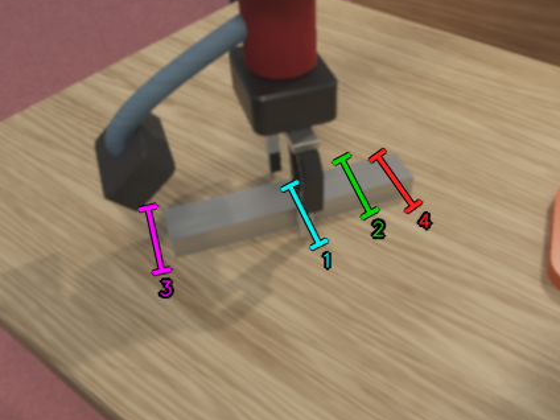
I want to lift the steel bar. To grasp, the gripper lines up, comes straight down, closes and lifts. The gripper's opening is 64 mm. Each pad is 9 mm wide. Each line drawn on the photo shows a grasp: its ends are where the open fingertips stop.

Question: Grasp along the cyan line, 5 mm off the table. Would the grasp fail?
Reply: No.
